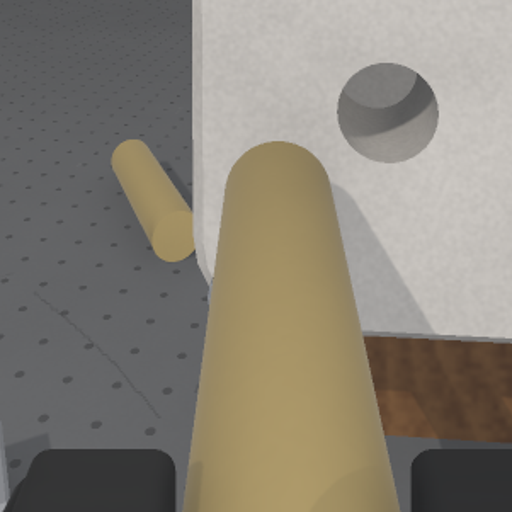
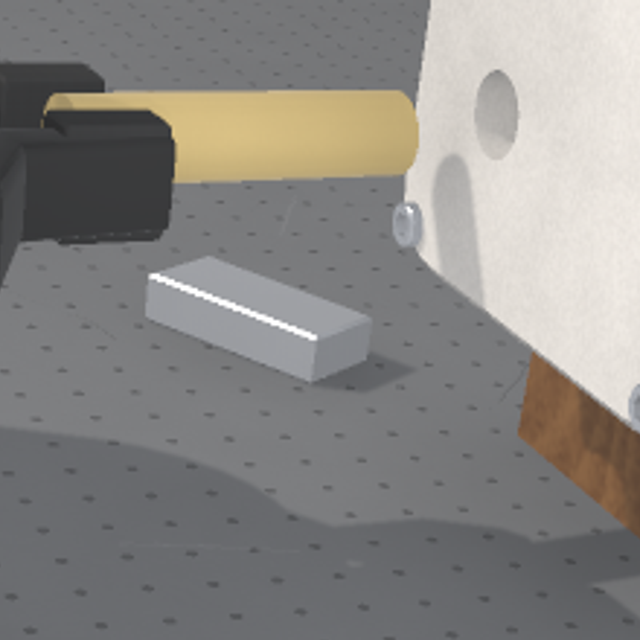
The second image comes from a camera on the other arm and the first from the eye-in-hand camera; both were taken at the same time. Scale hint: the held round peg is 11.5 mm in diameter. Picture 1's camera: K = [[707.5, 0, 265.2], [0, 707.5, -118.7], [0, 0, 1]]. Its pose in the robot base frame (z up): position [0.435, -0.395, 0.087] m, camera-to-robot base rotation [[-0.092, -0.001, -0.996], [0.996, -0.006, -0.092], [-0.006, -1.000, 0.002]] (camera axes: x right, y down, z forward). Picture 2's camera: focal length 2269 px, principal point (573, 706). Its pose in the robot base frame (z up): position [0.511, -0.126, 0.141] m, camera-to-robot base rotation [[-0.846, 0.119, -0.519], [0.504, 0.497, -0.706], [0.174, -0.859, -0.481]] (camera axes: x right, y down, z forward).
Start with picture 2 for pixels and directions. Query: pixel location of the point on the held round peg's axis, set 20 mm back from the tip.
(270, 135)

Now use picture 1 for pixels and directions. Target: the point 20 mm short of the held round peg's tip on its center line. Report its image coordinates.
(282, 304)

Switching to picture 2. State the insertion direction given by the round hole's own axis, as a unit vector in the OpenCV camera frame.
[0.85, -0.12, 0.52]

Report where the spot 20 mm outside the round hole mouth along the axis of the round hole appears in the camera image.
(364, 113)

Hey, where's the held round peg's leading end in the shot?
(396, 132)

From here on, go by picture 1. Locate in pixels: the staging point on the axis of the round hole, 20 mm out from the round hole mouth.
(405, 185)

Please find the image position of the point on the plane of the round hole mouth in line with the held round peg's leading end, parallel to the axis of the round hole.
(283, 165)

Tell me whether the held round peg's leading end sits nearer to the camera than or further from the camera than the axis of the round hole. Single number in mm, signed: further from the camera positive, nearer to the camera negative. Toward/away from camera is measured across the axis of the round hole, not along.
6.4

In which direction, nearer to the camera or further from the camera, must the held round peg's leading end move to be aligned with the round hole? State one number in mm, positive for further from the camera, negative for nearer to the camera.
-6.4

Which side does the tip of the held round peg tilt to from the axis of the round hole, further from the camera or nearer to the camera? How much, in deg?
0 degrees

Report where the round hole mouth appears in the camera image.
(387, 112)

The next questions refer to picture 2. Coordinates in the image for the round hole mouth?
(496, 115)

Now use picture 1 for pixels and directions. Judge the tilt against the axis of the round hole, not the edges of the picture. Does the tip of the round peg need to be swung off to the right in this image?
Yes.

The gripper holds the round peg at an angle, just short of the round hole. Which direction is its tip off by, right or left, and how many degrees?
Left, 5 degrees

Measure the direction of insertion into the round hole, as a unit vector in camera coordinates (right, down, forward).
[0.09, 0.00, 1.00]

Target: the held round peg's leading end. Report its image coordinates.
(278, 194)

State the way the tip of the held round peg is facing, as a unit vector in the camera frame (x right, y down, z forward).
[0.00, 0.00, 1.00]

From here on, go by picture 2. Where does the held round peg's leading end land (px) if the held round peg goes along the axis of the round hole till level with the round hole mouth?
(446, 133)

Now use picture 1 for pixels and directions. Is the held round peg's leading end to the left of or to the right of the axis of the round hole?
Left

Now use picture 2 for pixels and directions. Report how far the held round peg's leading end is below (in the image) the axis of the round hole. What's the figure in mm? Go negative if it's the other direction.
2.5

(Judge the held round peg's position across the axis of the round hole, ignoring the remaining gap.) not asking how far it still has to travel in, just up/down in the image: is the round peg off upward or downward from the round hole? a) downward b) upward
a
